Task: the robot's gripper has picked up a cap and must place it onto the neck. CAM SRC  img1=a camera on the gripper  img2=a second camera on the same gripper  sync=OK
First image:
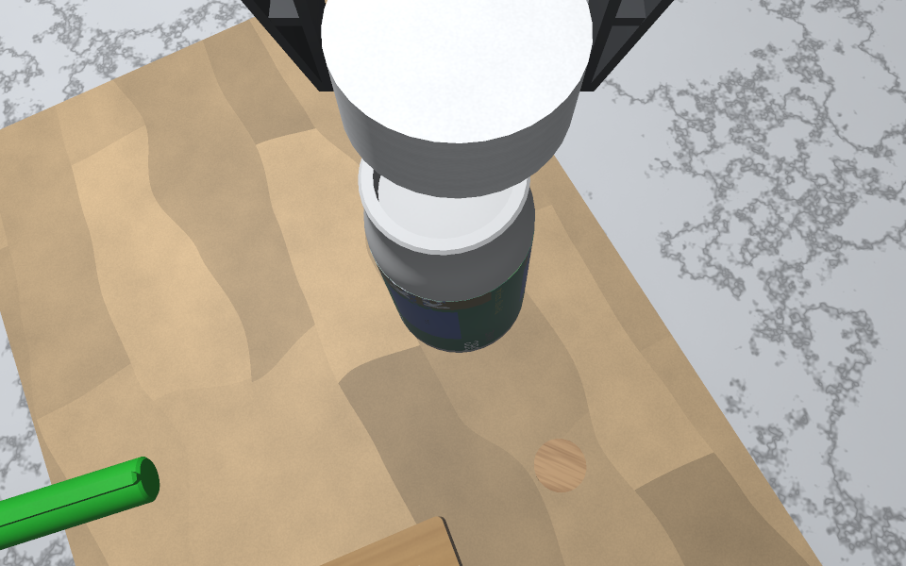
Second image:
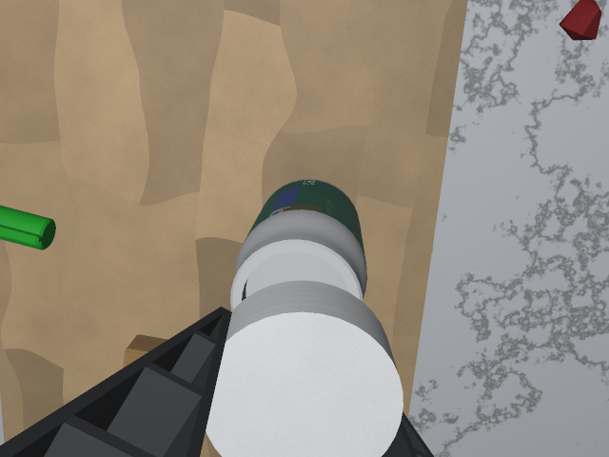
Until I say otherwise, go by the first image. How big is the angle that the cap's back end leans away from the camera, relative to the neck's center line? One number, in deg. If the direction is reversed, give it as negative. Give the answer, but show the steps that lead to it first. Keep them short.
If it were straight, the cap would be seen about 34° from end-on
It's seen about 36° from end-on
Its back end leans 36 - 34 = 2° away from the camera, so its leading end points toward the camera
=> 2

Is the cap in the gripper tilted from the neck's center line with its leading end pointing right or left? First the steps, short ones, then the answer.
Leading end at (456, 94)
20 mm back along its center line: (456, 36)
If it were straight, that would be at (452, 38)
The difference has a component of 4.9 px right
At about 4.75 px/mm, that's 4.9 / 4.75 = 1.0 mm
Its back end leans asin(1.0 / 20) = 3° that way, so its leading end points left
=> Left
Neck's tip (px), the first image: (443, 172)
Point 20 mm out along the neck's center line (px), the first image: (438, 137)
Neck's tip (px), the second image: (295, 304)
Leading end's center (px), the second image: (302, 363)
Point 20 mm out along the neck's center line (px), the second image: (291, 326)
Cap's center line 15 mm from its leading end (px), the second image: (301, 389)
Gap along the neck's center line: 39.6 mm
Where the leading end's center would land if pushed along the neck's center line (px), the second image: (308, 311)
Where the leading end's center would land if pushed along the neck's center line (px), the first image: (462, 173)

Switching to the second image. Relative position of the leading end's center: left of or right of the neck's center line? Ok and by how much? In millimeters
5.0 mm right

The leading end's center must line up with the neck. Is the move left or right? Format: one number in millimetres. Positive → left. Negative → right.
5.0

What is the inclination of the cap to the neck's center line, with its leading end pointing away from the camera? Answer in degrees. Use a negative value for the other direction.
0

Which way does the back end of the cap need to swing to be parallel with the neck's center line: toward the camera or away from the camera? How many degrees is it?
0 deg
